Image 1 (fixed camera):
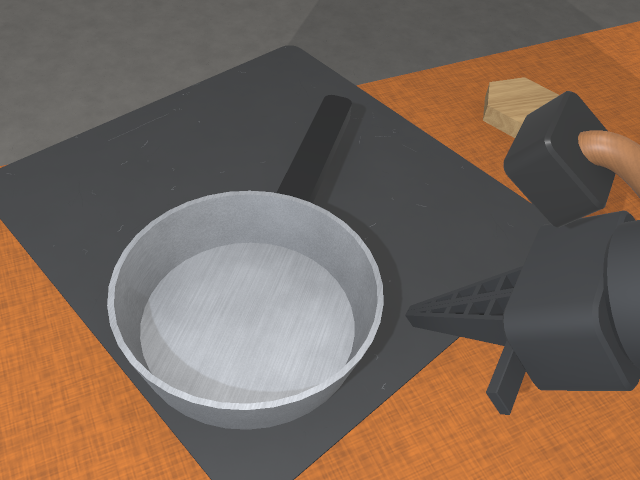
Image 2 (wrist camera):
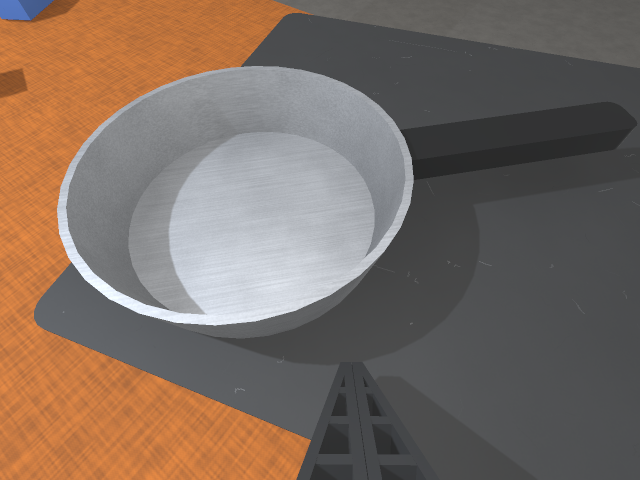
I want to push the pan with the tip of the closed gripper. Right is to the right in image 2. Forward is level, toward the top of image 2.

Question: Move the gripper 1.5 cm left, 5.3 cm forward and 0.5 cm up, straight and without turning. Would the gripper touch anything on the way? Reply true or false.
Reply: true

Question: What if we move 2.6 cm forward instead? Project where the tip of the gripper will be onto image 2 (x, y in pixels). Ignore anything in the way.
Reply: (348, 308)

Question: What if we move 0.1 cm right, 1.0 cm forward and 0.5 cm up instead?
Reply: (352, 343)
